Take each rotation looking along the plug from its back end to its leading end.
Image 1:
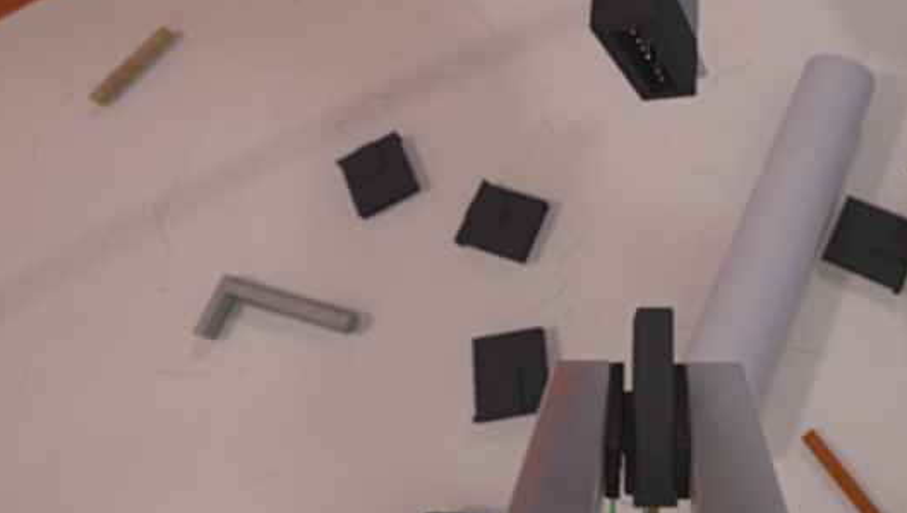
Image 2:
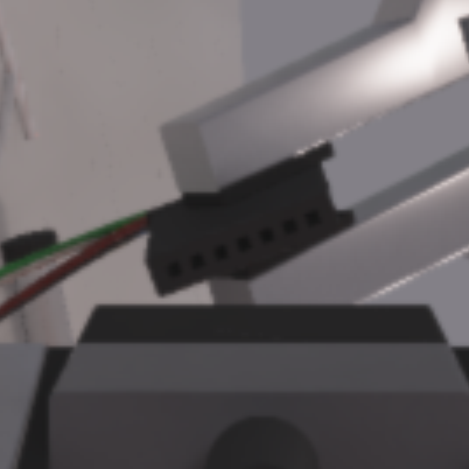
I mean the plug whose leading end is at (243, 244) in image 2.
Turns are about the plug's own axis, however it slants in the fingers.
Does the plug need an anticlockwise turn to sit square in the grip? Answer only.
yes
